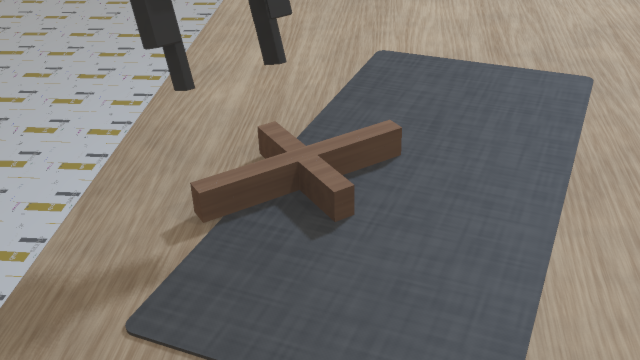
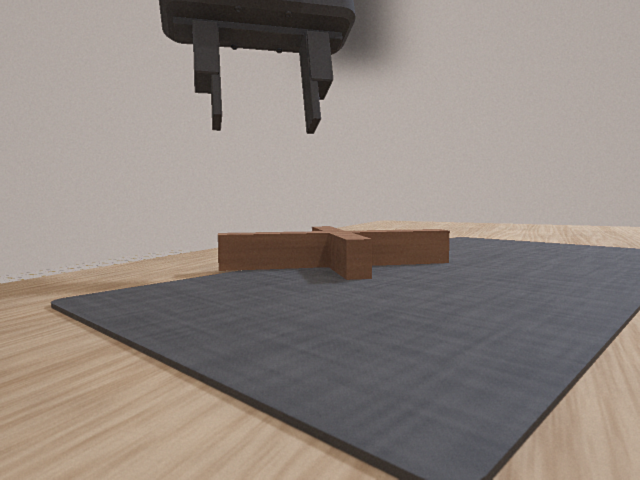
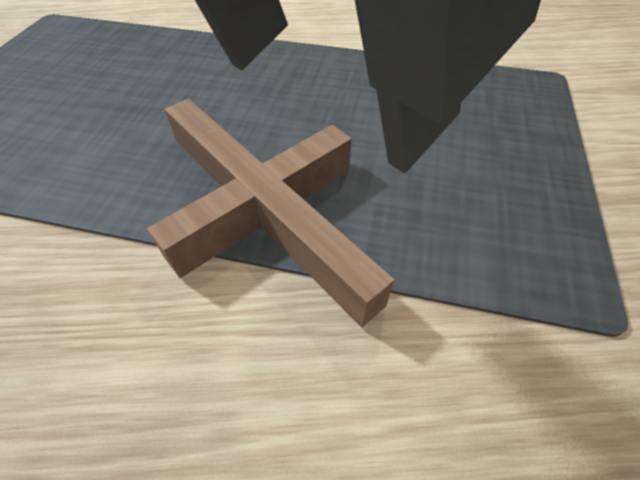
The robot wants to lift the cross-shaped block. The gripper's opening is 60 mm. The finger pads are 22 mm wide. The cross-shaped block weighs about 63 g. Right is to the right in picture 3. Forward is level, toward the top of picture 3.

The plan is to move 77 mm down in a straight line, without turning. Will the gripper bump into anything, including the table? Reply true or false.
true
